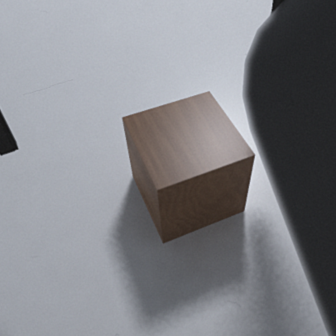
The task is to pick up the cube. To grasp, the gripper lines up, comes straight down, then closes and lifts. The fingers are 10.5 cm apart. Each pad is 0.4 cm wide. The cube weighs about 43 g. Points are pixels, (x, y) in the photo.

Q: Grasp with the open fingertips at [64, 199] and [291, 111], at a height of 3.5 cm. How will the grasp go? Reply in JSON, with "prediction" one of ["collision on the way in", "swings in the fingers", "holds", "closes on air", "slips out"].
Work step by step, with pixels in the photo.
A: Way in: clear.
The fingers overlap it by 0.7 cm from their tips.
Width at the pads: 4.1 cm
Once gripped, the pads press on it head-on.
Weight: about 43 g
Center of mass: [186, 166], 0.4 cm horizontally from the middle of where it's gripped
The pads can hold that.
Answer: {"prediction": "holds"}
